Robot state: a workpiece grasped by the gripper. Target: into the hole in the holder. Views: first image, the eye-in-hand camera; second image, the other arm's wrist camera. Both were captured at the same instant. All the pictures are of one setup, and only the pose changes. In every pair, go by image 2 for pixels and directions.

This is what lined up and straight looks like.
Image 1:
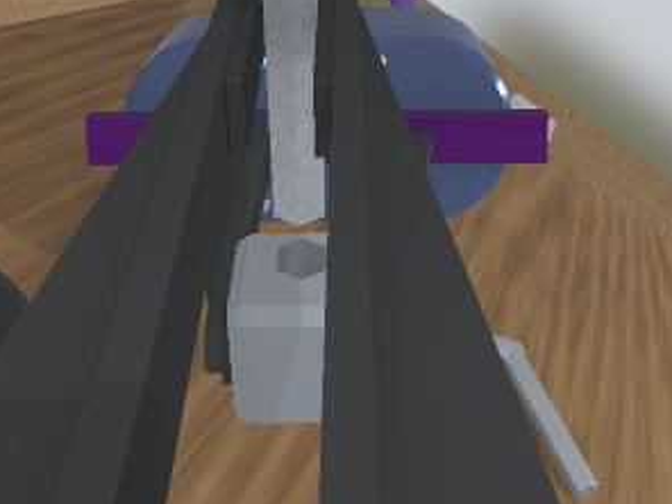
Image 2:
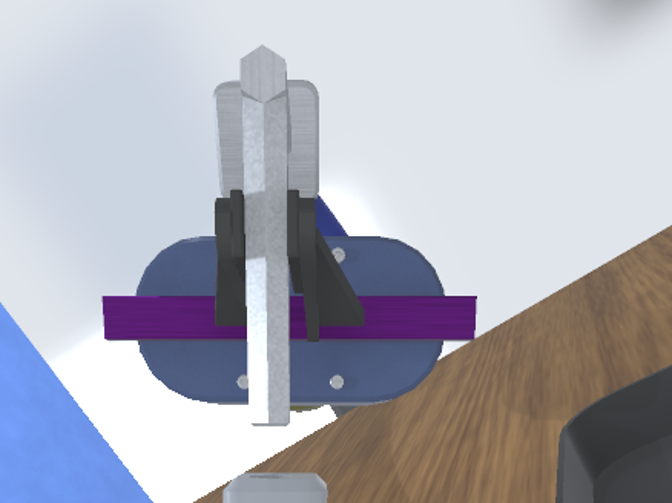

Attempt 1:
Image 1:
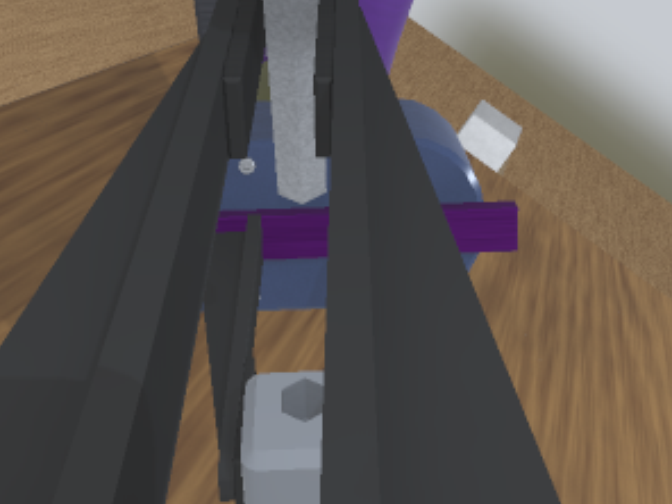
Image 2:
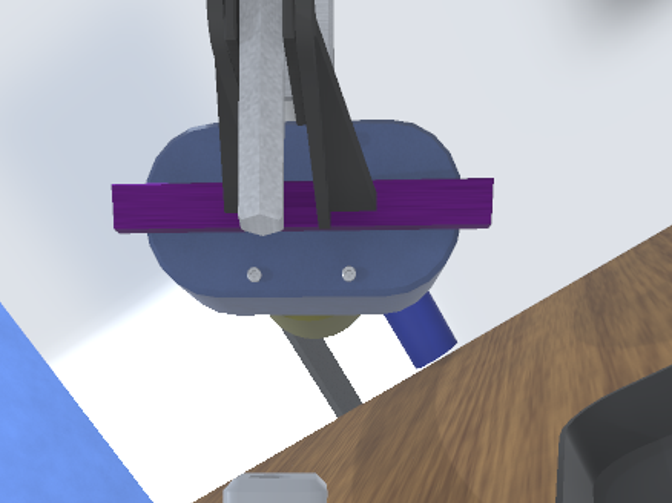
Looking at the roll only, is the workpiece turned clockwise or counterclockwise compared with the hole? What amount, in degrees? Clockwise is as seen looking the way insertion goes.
0 degrees
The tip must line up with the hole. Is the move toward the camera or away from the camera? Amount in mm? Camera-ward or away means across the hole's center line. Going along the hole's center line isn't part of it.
Away, 4 mm
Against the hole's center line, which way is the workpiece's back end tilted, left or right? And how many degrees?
Right, 1 degree
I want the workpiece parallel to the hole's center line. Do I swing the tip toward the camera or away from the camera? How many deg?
Away, 11 degrees
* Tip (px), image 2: [261, 225]
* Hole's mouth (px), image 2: [270, 476]
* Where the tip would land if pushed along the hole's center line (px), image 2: [265, 478]
